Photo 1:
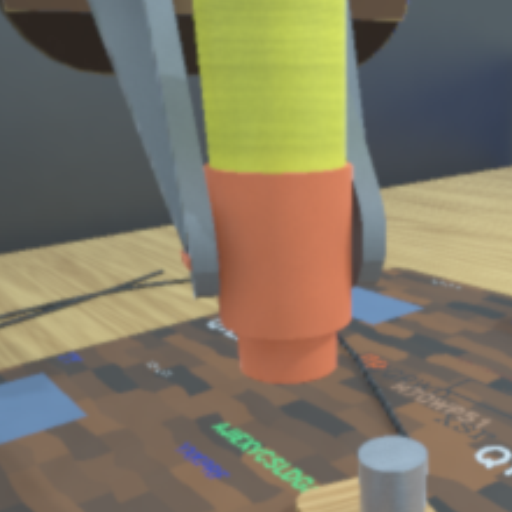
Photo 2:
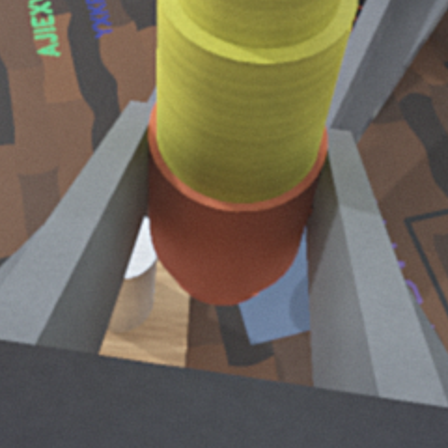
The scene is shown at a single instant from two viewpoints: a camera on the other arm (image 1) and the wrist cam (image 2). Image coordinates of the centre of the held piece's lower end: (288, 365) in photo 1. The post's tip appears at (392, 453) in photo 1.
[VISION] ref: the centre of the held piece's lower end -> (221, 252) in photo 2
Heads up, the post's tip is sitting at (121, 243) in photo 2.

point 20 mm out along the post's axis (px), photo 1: (392, 372)
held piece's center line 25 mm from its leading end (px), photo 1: (282, 245)
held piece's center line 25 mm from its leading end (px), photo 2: (231, 181)
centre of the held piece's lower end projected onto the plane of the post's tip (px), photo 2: (211, 299)
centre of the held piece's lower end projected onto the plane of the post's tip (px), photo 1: (296, 449)
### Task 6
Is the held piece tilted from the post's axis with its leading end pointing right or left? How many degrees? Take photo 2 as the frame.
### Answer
2.2° right
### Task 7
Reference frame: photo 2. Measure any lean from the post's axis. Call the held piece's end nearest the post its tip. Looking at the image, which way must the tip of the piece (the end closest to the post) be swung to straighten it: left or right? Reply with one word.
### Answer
left
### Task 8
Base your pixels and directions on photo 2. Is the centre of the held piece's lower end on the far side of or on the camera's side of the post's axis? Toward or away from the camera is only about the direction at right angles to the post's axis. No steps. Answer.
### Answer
camera's side
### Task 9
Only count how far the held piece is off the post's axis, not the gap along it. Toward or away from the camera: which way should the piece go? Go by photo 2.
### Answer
Away from the camera
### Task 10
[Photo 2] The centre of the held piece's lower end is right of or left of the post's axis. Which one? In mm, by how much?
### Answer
20.0 mm right
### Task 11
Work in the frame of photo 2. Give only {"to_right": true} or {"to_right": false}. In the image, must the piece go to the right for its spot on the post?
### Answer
{"to_right": false}
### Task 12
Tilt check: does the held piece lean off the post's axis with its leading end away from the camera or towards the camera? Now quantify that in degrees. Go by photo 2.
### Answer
0.1° towards
